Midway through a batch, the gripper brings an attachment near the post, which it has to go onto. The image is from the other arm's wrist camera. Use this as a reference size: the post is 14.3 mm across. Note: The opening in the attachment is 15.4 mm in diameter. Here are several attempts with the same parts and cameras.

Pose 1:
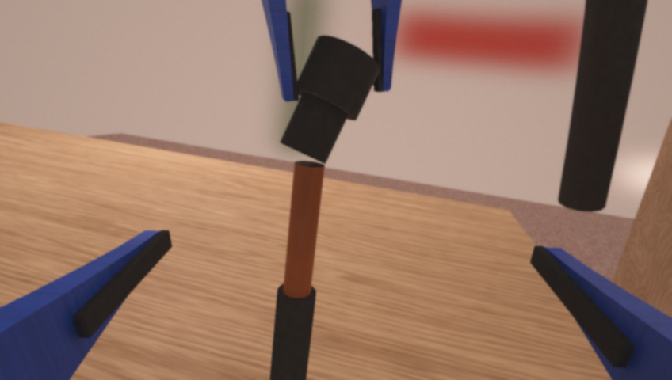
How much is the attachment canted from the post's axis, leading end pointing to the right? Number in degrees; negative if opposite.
-19
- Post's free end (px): (309, 164)

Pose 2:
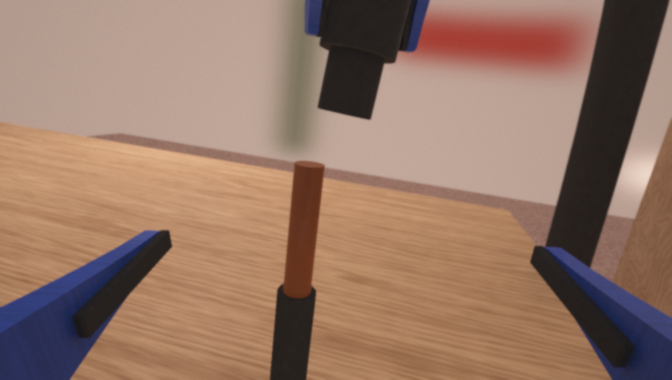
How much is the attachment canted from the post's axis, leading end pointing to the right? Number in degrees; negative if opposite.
-6
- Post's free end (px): (309, 164)

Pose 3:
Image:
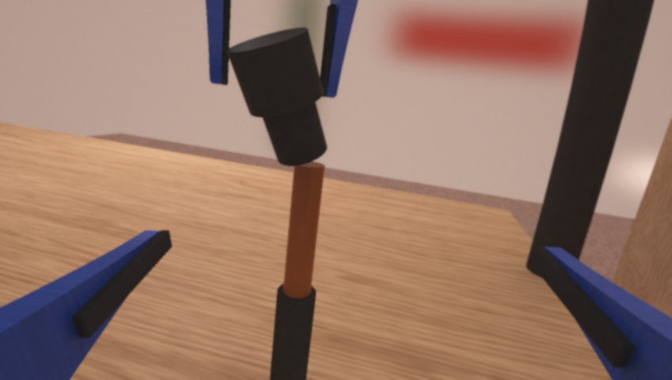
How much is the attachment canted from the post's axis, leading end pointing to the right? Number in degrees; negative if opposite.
+20
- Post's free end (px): (309, 164)

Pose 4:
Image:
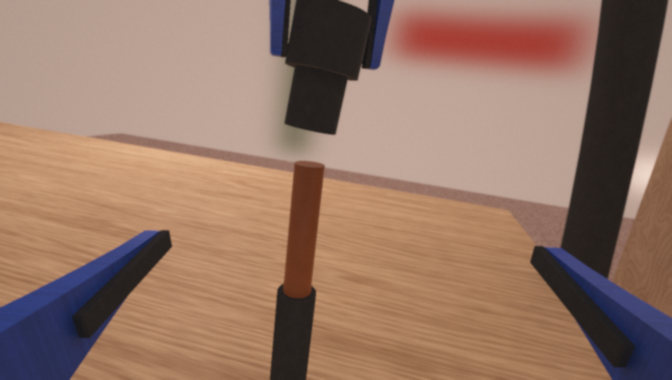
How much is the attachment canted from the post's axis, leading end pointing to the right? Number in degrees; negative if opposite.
-6
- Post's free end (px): (309, 164)

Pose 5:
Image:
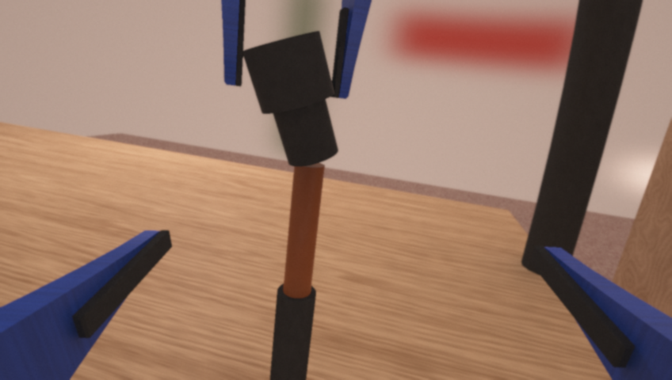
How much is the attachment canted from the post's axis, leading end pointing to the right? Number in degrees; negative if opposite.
+21
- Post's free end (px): (309, 164)

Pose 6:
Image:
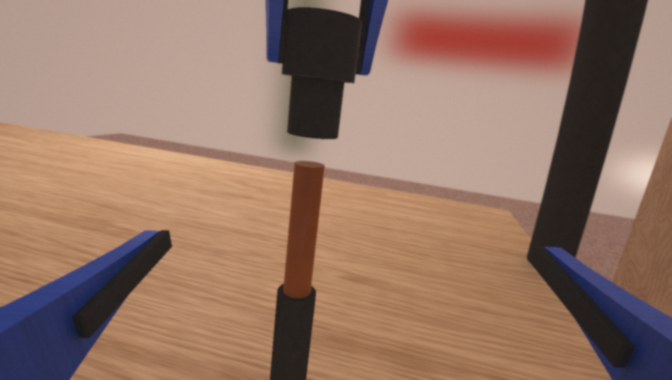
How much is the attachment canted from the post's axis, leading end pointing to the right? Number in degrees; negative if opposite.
0
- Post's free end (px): (309, 164)

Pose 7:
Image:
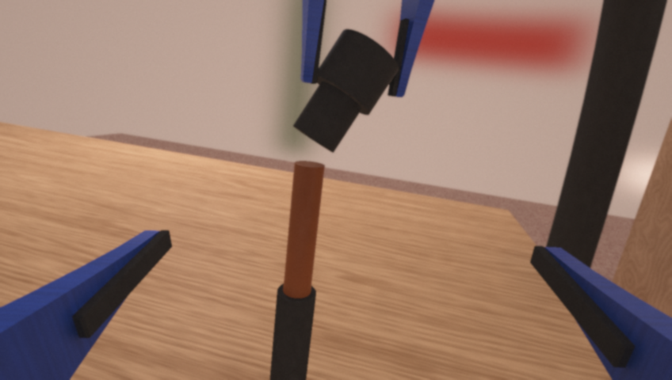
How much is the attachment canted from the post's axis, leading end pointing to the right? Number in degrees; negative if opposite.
-27
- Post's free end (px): (309, 164)

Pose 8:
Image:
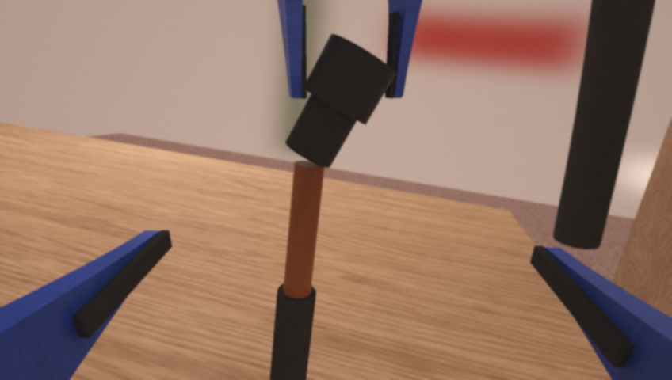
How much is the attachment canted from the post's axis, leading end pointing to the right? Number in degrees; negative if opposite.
-23
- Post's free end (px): (309, 164)
